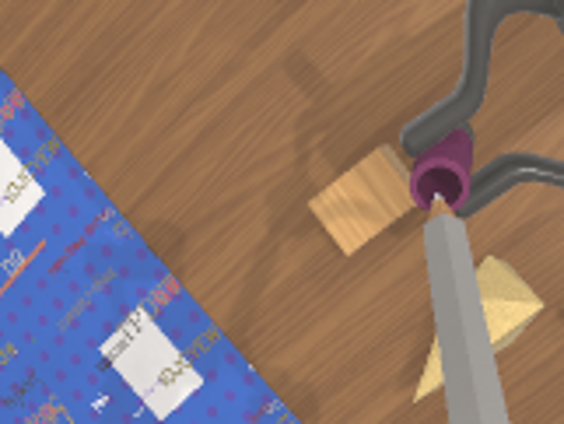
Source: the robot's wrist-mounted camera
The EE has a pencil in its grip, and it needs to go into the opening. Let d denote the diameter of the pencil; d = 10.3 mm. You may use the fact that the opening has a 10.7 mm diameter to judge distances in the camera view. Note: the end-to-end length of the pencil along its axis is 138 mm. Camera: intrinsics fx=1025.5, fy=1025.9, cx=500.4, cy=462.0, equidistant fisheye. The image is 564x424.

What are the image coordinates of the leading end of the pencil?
(437, 195)
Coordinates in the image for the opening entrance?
(439, 187)
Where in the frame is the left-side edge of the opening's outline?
(417, 184)
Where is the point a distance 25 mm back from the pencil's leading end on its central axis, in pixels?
(444, 238)
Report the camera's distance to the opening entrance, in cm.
24.6 cm
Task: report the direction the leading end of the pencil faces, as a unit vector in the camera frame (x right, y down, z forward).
[-0.12, -0.60, 0.79]
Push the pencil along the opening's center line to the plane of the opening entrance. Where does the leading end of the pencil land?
(437, 194)
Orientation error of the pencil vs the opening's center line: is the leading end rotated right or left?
left
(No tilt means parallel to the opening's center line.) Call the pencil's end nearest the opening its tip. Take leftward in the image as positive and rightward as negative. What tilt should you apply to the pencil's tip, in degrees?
-7°
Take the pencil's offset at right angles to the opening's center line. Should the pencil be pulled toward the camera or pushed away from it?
pulled
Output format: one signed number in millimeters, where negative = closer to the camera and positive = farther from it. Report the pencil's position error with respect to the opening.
1.9
